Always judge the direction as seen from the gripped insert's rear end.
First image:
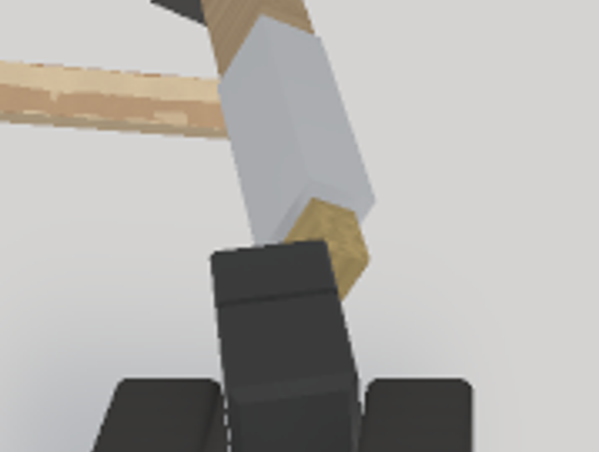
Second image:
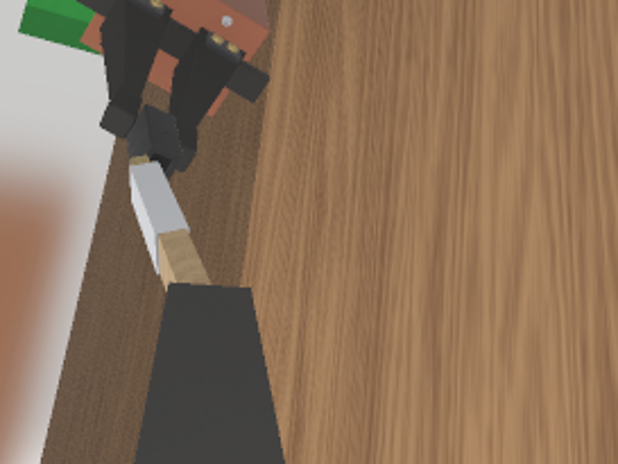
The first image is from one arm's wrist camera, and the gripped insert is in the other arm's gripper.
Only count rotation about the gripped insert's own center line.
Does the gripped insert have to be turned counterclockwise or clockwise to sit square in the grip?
Clockwise
